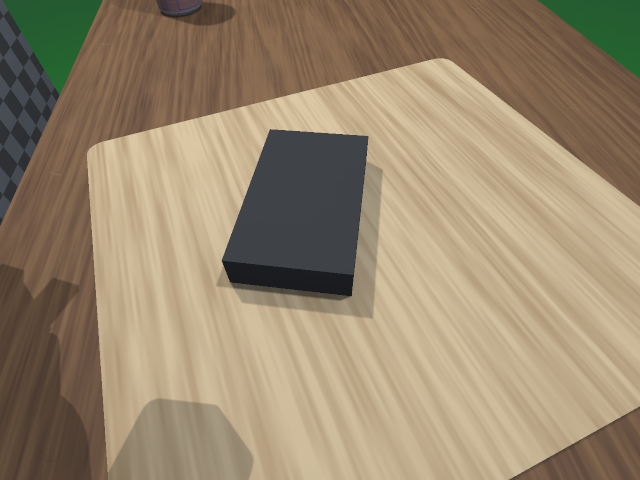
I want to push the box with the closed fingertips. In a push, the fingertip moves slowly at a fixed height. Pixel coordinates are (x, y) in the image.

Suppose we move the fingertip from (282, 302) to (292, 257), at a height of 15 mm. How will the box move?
It slides along with almost no turn.
